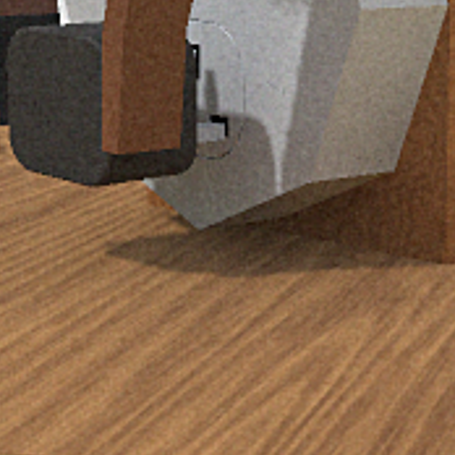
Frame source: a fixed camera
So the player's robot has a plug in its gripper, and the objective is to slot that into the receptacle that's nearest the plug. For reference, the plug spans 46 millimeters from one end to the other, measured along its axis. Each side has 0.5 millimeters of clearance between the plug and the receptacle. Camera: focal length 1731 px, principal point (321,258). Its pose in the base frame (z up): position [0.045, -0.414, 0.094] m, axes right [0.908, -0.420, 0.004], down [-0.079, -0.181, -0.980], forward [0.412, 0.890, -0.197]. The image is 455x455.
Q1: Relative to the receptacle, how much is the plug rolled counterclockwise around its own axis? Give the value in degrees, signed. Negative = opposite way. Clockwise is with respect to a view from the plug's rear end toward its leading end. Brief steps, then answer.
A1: Across its leading end, its midline runs from (192,132) to (192,49)
Matched to the receptacle, that would run from (193,132) to (191,49)
So it's rolled about 2° clockwise
Final answer: -2
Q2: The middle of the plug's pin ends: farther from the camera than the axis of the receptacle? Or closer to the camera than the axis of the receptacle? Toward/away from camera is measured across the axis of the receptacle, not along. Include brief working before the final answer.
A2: Leading end at (192,91), receptacle at (193,88)
Gap along the axis ≈ 4.8 mm
Pushed straight in, it lands at (206,89)
Its miss has a component of 12.7 px closer to the camera
Scale that way ≈ 2.25 px/mm
Offset = 12.7 / 2.25 = 5.6 mm
Final answer: Closer
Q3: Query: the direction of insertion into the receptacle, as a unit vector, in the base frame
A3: [0.95, 0.31, 0.00]
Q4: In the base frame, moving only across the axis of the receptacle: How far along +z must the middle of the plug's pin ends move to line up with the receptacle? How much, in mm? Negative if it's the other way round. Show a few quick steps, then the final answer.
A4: Move down in the image ≈ -0.6 mm, along [0.04, -0.12, -0.99]
Move farther from the camera ≈ 5.6 mm, along [-0.31, 0.94, -0.13]
z: -0.6 × -0.99 + 5.6 × -0.13 = -0.1 mm
Final answer: -0.1
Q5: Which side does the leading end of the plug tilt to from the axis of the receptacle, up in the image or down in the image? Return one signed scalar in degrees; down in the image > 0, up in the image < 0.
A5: -1
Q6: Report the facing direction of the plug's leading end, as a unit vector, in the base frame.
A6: [0.95, 0.32, 0.02]
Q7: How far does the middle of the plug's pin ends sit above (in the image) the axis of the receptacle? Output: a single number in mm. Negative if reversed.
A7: -0.6
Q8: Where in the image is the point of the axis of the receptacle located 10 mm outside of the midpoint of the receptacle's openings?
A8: (165,91)
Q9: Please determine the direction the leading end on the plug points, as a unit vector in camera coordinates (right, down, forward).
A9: [0.72, -0.15, 0.67]
